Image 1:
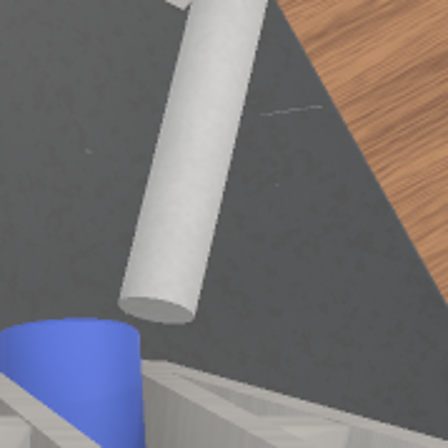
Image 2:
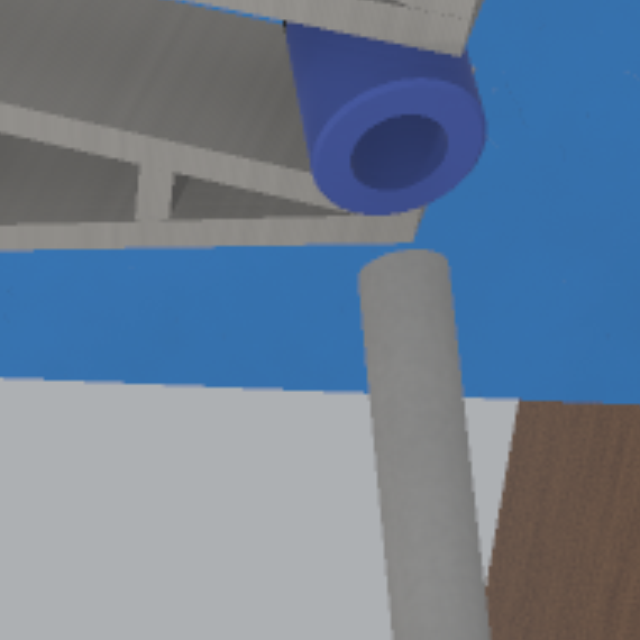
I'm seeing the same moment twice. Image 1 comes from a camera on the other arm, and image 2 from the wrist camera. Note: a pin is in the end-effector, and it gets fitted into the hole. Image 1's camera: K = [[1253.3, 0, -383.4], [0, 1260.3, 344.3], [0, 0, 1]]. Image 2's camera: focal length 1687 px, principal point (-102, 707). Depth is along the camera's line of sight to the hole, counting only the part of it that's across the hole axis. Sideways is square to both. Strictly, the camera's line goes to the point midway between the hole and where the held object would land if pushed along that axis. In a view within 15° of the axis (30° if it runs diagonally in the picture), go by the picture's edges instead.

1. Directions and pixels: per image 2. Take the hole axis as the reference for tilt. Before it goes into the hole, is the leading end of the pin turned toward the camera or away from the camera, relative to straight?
toward
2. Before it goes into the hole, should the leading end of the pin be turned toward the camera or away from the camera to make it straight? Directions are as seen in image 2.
away
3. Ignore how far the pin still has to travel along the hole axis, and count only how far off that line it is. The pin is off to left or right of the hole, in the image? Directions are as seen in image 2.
Left
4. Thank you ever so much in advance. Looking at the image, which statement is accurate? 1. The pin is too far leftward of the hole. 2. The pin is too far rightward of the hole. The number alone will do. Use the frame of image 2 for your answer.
1
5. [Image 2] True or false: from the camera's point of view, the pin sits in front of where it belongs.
False
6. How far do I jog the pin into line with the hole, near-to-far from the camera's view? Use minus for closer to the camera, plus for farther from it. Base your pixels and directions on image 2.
-10 mm
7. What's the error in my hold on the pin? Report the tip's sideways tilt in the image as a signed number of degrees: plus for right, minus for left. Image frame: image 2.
6°
